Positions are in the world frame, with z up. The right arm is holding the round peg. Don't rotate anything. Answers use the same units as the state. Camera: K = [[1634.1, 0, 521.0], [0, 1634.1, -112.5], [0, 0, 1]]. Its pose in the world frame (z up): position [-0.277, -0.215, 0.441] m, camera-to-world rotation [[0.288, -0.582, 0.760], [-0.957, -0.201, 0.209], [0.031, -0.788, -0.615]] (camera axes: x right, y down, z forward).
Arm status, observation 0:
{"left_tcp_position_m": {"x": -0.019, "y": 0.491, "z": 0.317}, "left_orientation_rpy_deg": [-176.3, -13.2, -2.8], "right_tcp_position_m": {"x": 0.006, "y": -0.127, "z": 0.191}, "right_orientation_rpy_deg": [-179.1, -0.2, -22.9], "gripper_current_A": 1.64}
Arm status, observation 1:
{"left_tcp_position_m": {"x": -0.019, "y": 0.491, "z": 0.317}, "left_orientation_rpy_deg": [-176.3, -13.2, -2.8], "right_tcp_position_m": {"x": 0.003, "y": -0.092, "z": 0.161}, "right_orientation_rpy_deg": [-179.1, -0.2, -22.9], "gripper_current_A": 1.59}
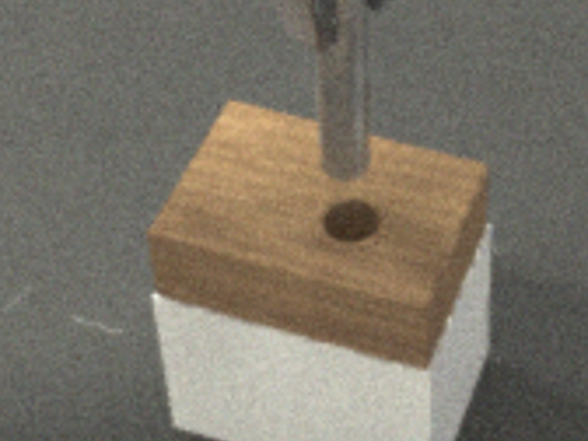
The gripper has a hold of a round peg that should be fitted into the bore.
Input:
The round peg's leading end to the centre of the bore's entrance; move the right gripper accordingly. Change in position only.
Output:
{"x": -0.005, "y": -0.003, "z": -0.016}

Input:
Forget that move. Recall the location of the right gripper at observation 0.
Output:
{"x": 0.006, "y": -0.127, "z": 0.191}

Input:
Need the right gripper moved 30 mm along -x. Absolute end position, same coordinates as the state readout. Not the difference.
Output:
{"x": -0.027, "y": -0.092, "z": 0.161}
